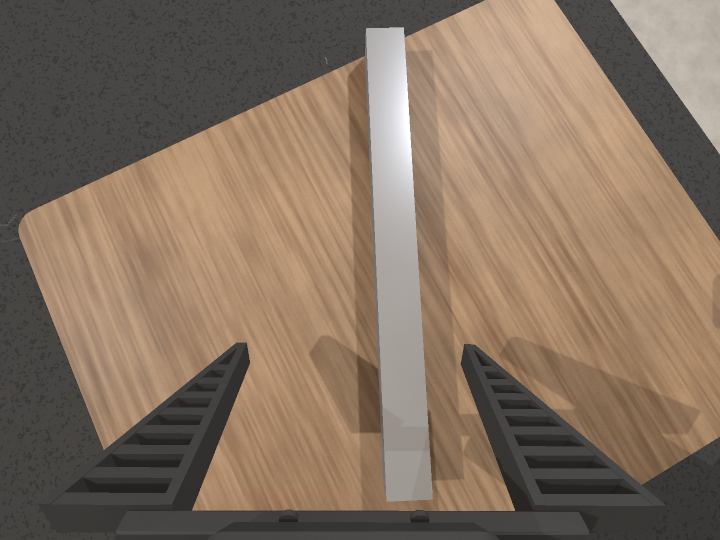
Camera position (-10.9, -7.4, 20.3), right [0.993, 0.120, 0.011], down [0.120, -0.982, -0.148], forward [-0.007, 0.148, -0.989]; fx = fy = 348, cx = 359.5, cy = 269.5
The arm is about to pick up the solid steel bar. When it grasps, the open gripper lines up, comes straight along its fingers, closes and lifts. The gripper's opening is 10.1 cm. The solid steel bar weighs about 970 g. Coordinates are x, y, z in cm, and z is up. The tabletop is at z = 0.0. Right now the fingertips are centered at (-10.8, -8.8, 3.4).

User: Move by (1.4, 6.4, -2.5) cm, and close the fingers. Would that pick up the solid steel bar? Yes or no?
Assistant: Yes
